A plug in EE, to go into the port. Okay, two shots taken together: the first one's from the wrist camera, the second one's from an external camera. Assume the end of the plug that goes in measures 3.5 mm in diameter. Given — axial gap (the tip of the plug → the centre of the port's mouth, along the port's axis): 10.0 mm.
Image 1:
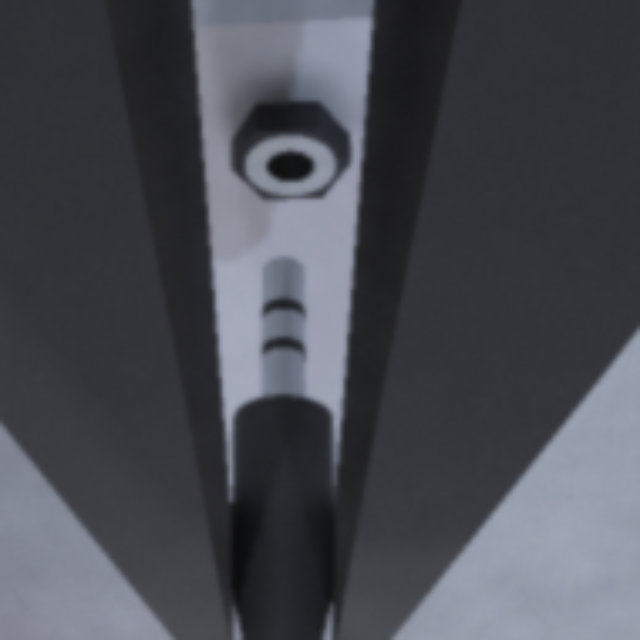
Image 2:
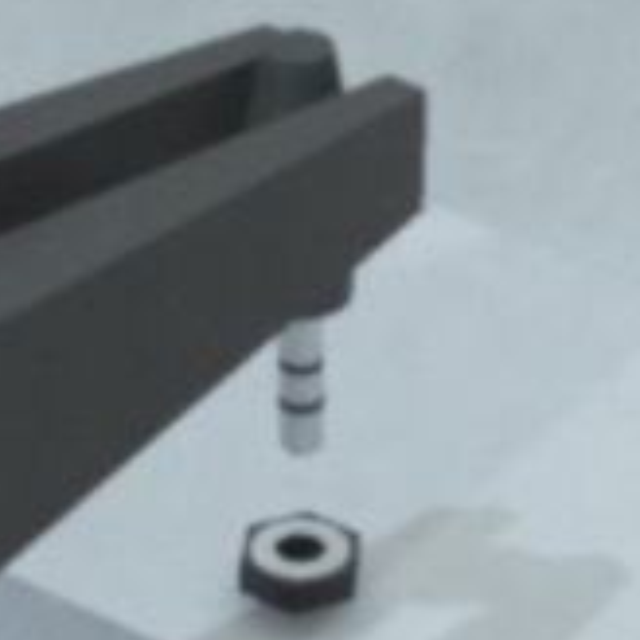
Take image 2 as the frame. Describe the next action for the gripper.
Move the plug 0.9 mm to the far side. Then push it straight in.
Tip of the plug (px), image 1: (283, 265)
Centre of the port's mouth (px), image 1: (290, 166)
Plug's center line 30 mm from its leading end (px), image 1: (282, 613)
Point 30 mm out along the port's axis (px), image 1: (291, 497)
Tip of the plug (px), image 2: (301, 447)
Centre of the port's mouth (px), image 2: (300, 548)
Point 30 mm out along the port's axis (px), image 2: (304, 213)
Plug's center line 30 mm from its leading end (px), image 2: (299, 101)
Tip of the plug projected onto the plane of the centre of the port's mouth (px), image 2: (300, 555)
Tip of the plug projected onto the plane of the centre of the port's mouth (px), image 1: (283, 160)
